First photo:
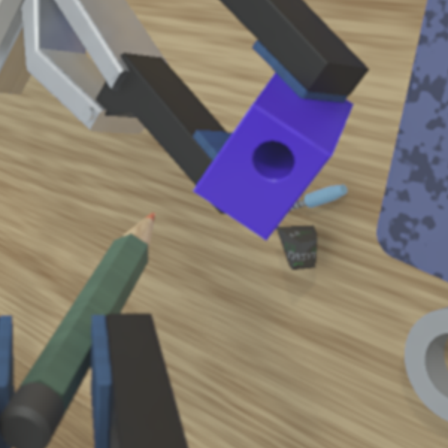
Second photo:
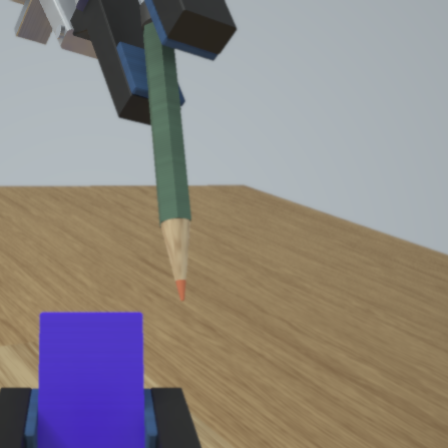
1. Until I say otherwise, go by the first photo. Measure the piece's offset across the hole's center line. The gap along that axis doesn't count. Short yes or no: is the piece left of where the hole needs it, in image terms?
Yes
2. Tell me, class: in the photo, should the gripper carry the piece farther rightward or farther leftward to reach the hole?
It should carry it farther rightward.
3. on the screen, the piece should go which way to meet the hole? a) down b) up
b
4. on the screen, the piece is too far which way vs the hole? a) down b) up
a
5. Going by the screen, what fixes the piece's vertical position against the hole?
Bring it higher
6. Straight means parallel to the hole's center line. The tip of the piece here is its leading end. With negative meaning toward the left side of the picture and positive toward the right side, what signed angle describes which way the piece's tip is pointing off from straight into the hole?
-4°
